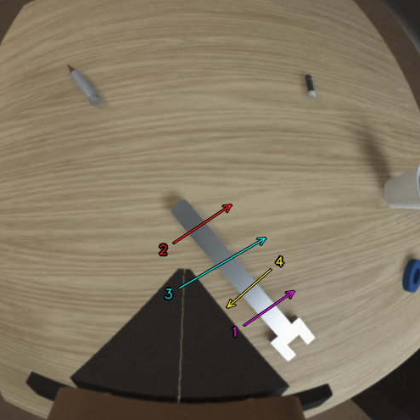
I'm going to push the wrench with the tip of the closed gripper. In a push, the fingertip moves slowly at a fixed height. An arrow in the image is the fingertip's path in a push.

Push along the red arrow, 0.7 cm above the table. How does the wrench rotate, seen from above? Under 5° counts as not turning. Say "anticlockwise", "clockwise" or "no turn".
clockwise

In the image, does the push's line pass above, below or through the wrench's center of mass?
Above it
